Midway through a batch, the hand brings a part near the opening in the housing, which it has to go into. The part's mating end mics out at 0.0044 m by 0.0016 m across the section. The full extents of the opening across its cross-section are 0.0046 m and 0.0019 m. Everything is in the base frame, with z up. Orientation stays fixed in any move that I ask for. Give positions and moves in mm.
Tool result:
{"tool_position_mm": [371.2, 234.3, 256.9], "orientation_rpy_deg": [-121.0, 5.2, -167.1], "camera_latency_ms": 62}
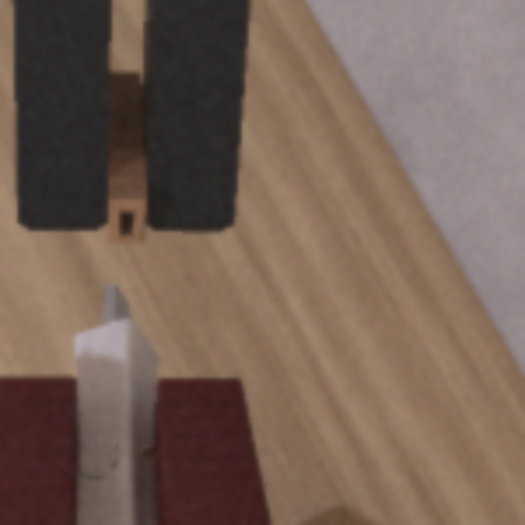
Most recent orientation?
[-121.0, 5.2, -167.1]
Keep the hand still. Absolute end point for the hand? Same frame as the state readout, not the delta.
[371.2, 234.3, 256.9]
